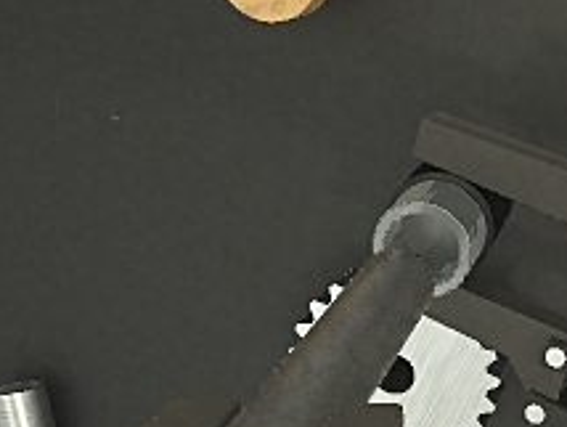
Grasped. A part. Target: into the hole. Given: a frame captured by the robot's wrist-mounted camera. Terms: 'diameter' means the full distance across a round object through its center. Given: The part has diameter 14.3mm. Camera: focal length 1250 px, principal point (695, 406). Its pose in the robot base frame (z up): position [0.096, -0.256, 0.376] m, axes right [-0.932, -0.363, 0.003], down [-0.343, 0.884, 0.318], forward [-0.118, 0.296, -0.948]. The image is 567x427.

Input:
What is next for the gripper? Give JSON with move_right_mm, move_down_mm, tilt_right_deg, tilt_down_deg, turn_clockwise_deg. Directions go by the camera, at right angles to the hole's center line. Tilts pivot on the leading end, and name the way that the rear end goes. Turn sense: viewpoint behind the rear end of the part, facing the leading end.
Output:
{"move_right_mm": 0.0, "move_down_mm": 0.0, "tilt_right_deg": 0, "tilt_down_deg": 0, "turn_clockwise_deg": 0}
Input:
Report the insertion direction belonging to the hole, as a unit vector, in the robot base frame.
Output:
[0.02, -0.10, -0.99]
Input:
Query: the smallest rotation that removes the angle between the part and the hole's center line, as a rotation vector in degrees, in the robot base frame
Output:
[0, 0, 0]
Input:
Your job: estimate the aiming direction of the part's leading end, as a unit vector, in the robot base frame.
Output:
[0.02, -0.10, -0.99]
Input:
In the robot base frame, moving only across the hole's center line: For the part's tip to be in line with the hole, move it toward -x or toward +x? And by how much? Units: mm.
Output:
0.0 mm
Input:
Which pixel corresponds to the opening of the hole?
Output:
(421, 251)
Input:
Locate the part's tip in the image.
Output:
(396, 285)
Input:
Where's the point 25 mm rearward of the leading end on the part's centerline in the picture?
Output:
(362, 332)
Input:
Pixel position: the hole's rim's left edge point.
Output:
(383, 250)
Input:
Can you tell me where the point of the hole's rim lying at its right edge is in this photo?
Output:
(460, 251)
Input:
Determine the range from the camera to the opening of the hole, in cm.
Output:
26.8 cm
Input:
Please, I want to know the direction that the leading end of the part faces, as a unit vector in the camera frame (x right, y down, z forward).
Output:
[0.02, -0.41, 0.91]
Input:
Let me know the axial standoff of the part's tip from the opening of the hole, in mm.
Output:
21.6 mm
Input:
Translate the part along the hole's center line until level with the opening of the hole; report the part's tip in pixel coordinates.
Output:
(421, 251)
